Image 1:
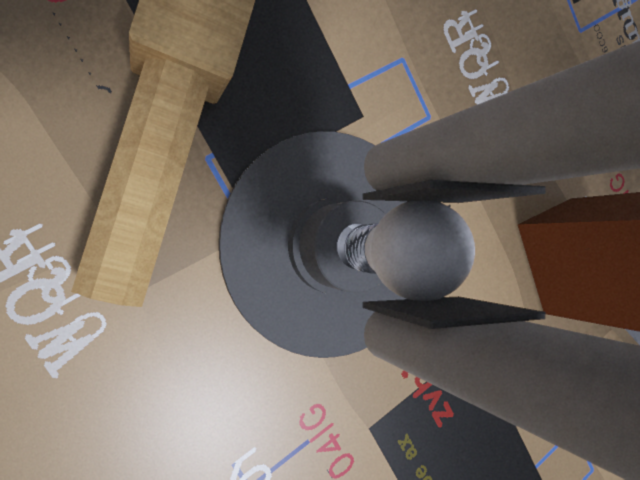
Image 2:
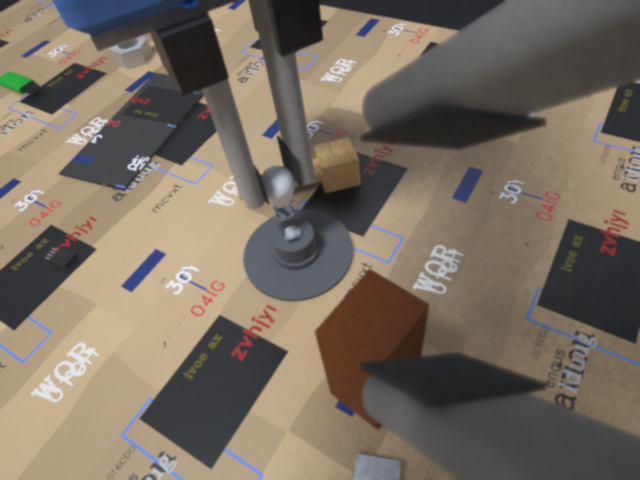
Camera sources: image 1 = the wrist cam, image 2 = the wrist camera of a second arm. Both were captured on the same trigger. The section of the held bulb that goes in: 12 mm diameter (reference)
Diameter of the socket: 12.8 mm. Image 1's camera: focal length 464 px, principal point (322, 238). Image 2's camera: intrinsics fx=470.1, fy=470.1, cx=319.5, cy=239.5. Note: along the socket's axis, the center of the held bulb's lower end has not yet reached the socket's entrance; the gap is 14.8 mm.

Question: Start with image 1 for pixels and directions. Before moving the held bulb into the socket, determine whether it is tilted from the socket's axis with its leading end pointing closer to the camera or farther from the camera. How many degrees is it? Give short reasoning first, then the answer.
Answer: If it were straight, the held bulb would be seen about 27° from end-on
It's seen about 26° from end-on
Its back end leans 27 - 26 = 1° closer to the camera, so its leading end points farther from the camera
Answer: 1° farther
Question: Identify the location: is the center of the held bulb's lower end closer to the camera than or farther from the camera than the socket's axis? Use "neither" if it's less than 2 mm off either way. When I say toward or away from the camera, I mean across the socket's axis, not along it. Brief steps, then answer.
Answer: Image 1: leading end at (365, 248), socket at (358, 246)
Image 2: leading end at (284, 212), socket at (292, 234)
Let g be the gap along the axis, d the offset away from image 1's camera, and s the offset downward in image 1
s ≈ 0.3 mm
In image 1 it looks 1.7 mm out along the axis: 0.44 g + 0.9 d = 1.7
In image 2 it looks 13.3 mm out along the axis: 0.63 g - 0.75 d - 0.18 s = 13.3
Solving: g = 14.8 mm, d = -5.4 mm
Answer: Closer
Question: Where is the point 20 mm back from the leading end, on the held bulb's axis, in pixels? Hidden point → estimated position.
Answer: (408, 249)
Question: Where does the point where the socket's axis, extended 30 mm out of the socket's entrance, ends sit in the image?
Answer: (418, 248)
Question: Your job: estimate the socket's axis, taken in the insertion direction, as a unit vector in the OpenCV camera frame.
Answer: [-0.37, 0.00, 0.93]
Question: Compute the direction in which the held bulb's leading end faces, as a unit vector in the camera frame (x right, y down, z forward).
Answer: [-0.36, 0.00, 0.93]
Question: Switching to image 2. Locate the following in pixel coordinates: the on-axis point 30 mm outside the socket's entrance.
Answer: (284, 201)
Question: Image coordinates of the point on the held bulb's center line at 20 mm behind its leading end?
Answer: (278, 189)
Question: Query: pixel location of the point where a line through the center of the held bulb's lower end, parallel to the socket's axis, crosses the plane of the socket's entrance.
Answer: (288, 228)
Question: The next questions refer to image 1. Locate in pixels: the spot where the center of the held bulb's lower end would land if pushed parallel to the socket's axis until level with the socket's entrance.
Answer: (340, 247)
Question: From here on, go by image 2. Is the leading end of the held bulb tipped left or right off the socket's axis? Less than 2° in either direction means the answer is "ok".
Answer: ok
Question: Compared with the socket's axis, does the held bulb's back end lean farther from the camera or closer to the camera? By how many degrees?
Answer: 1° farther
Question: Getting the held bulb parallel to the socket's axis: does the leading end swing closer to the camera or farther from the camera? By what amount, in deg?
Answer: 1° farther
